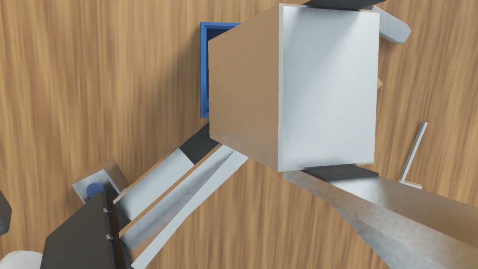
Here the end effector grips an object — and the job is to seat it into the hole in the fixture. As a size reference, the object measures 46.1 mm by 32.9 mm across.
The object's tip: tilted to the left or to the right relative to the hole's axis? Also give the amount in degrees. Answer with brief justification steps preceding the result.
Tip at [240, 90]
50 mm back along its center line: [284, 89]
If it were straight, that would be at [251, 110]
The difference has a component of 33.4 px to the right
At about 2.7 px/mm, that's 33.4 / 2.7 = 12.4 mm
Its tail end leans asin(12.4 / 50) = 14° that way, so its tip points to the left
Final answer: 14° left

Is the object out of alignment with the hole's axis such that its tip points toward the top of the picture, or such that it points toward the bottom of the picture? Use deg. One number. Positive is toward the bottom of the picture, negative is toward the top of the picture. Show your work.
Tip at [240, 90]
50 mm back along its center line: [284, 89]
If it were straight, that would be at [251, 110]
The difference has a component of 18.9 px toward the top of the picture
At about 2.7 px/mm, that's 18.9 / 2.7 = 7.0 mm
Its tail end leans asin(7.0 / 50) = 8° that way, so its tip points toward the bottom of the picture
Final answer: +8

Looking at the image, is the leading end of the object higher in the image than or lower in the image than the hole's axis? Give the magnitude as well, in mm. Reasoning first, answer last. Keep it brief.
Tip at [240, 90], hole at [235, 72]
Gap along the axis ≈ 31.0 mm
Pushed straight in, it lands at [236, 82]
Its miss has a component of 10.3 px toward the bottom of the picture
Scale that way ≈ 1.74 px/mm
Offset = 10.3 / 1.74 = 5.9 mm
Final answer: 5.9 mm lower
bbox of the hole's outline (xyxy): [206, 28, 267, 112]
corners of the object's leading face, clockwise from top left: [209, 43], [269, 45], [269, 133], [210, 135]
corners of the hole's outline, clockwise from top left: [206, 28], [267, 30], [263, 112], [206, 112]
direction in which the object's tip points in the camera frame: [-0.32, -0.11, 0.94]
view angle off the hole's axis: 7°
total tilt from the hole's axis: 17°
